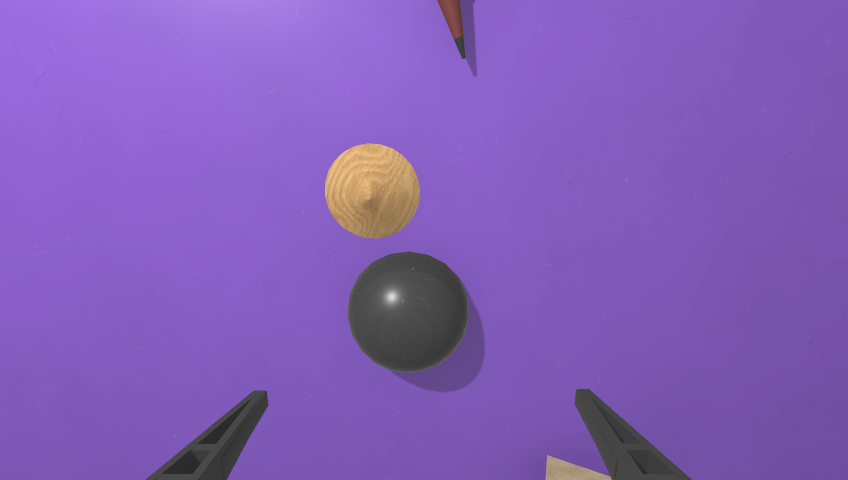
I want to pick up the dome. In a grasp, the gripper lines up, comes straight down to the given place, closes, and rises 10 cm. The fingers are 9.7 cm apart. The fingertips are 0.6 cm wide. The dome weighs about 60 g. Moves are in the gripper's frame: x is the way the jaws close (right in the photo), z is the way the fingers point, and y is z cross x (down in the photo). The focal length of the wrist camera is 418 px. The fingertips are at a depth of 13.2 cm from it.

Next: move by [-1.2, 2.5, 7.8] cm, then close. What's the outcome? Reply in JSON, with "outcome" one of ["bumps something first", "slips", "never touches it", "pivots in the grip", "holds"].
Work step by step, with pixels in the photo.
Open fingertips: [308, 346] and [497, 345]
Their height above the table: 4.1 cm
Way in: clear.
Between the pads: nothing. They close 0.5 cm short of it.
Answer: {"outcome": "never touches it"}

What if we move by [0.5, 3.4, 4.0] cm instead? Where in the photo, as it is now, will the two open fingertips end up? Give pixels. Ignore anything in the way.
[323, 409] and [550, 408]

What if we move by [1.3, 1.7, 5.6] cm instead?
[346, 355] and [560, 354]

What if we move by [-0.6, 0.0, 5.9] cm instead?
[304, 318] and [519, 316]

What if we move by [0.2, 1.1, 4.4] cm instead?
[314, 357] and [543, 356]
